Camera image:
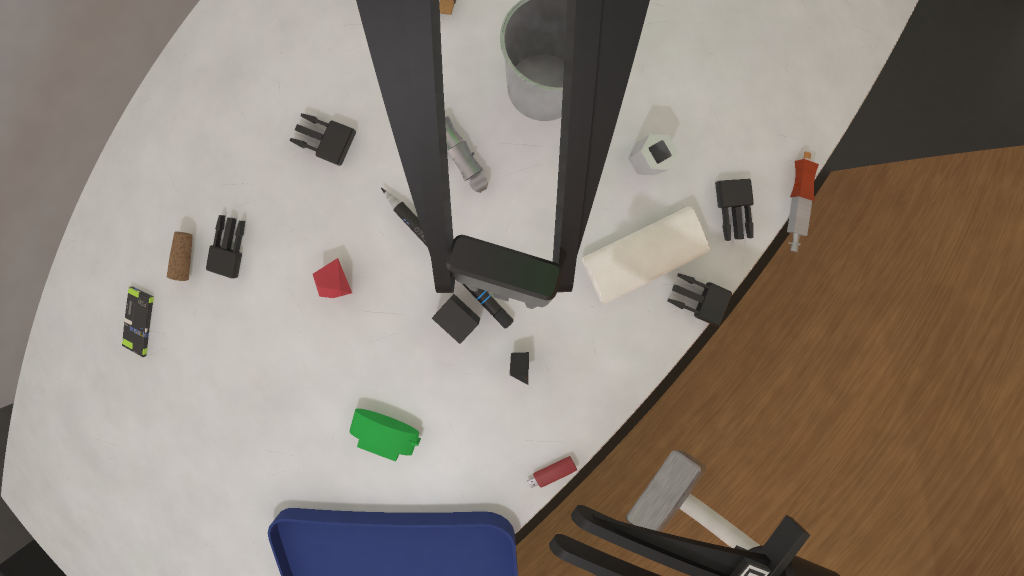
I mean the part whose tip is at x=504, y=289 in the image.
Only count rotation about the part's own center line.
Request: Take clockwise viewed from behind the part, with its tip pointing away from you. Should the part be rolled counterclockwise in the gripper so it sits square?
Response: yes
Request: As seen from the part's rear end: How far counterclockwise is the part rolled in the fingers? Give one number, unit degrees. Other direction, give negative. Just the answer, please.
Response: -18
